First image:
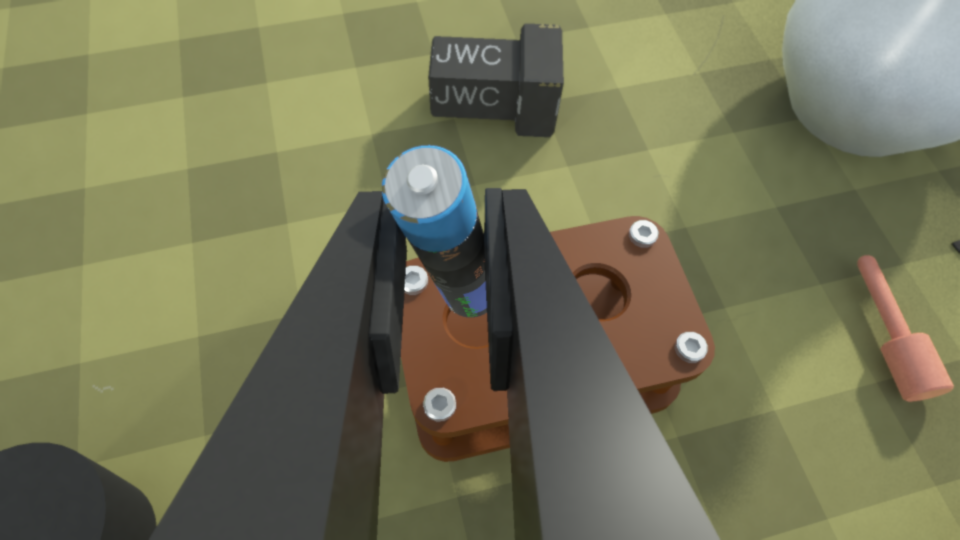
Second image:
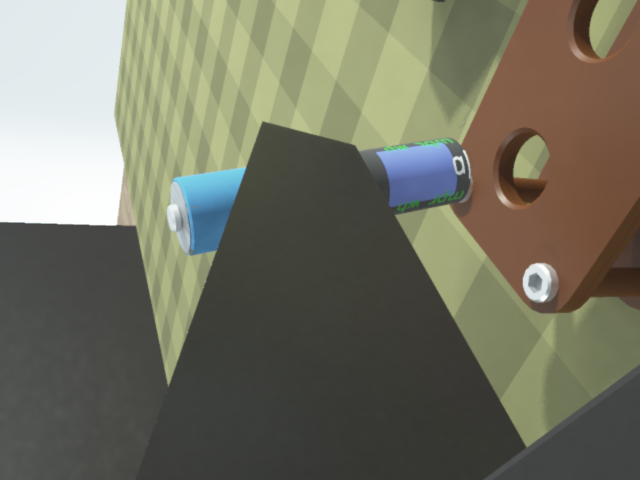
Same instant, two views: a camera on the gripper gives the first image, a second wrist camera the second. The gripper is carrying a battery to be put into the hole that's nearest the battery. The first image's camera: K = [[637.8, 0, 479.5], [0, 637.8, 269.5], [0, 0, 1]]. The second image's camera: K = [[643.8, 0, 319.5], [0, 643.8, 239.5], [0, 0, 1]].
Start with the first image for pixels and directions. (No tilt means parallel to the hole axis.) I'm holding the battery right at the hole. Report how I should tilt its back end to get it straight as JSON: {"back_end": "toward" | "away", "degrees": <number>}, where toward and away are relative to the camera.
{"back_end": "away", "degrees": 9}

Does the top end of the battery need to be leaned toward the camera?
No

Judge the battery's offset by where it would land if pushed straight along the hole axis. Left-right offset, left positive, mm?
1.0 mm

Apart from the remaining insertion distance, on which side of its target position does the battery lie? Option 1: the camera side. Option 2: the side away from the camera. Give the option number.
1

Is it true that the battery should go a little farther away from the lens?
Yes

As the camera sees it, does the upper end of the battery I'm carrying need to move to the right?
Yes
